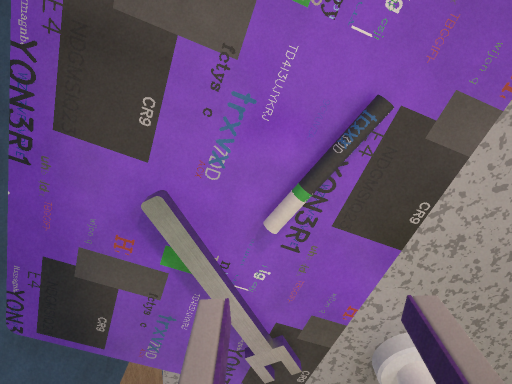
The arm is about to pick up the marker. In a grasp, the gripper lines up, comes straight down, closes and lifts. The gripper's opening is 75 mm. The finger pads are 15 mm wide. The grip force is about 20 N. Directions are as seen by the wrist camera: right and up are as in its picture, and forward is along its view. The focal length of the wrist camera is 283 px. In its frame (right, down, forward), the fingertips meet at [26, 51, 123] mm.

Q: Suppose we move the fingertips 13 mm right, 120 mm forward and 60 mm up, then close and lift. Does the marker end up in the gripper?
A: Yes.

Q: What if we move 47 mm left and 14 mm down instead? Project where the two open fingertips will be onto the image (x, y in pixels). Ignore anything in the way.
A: [122, 342] and [294, 340]

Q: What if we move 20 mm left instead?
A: [184, 310] and [356, 307]

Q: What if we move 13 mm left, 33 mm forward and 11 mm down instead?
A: [213, 304] and [348, 302]

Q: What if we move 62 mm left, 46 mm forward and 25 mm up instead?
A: [133, 236] and [258, 233]

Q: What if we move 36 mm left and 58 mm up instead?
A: [146, 176] and [319, 172]

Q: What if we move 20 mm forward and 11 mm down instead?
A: [233, 314] and [382, 312]

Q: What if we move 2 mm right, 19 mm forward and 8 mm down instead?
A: [237, 310] and [386, 308]
